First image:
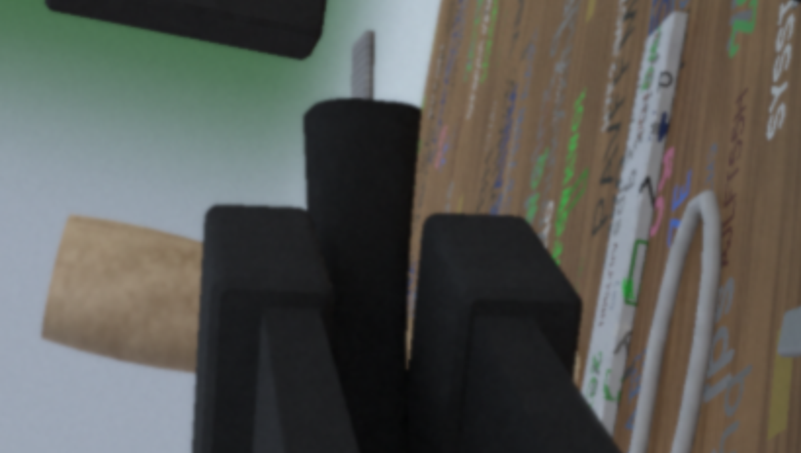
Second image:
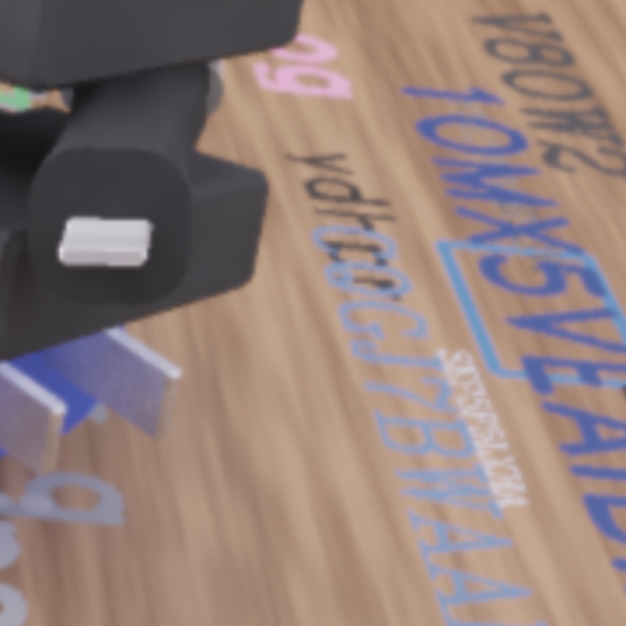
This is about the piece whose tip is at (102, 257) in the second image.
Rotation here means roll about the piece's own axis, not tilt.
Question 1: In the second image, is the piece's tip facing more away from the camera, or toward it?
Toward
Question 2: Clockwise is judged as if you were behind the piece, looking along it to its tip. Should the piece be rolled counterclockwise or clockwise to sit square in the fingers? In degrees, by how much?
9 degrees counterclockwise
